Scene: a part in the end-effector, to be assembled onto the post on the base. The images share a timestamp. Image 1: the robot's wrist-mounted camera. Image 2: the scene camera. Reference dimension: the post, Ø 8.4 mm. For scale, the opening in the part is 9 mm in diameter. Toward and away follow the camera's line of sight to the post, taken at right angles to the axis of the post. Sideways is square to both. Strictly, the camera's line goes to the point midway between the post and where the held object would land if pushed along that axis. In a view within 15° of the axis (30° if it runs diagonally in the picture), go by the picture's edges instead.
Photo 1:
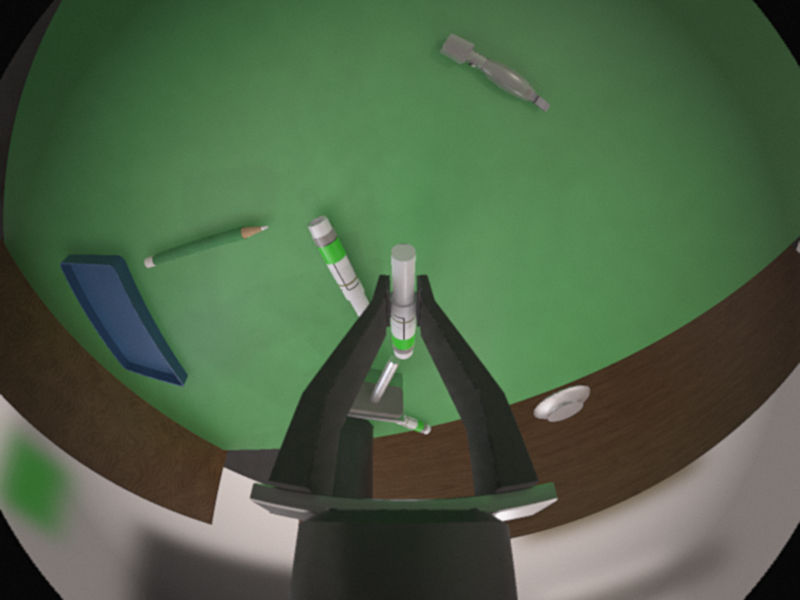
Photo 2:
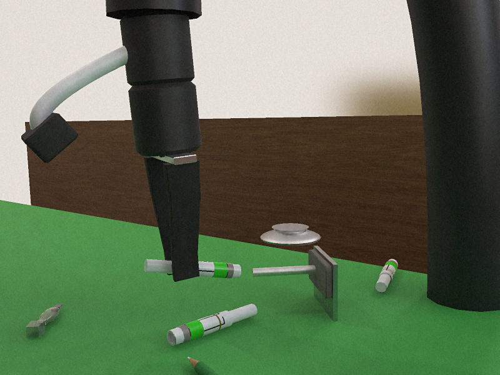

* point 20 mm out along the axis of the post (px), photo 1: (403, 342)
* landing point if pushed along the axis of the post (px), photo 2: (252, 270)
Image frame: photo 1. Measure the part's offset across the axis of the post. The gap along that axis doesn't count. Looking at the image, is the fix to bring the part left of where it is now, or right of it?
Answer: The fix is to bring it left.
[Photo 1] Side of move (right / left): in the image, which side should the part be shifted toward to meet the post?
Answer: Left
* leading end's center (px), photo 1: (403, 350)
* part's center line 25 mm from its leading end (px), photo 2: (214, 269)
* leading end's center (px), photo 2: (238, 271)
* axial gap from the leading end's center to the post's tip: 13 mm
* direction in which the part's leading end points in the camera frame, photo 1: [0.00, 0.62, 0.78]
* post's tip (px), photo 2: (252, 272)
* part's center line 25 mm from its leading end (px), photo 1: (403, 332)
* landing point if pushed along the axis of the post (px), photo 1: (397, 361)
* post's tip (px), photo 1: (394, 359)
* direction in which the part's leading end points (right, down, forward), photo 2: [0.89, 0.12, 0.45]
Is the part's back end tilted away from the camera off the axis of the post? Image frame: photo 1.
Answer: no
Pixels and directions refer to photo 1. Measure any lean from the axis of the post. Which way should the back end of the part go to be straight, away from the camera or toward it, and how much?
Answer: Away from the camera, 18 degrees.
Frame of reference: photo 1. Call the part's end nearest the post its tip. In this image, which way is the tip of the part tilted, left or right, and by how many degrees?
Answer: Right, 12 degrees
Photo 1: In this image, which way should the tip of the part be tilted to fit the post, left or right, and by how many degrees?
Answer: Left, 12 degrees
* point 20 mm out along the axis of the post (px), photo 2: (231, 273)
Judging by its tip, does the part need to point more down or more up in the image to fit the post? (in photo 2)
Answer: up
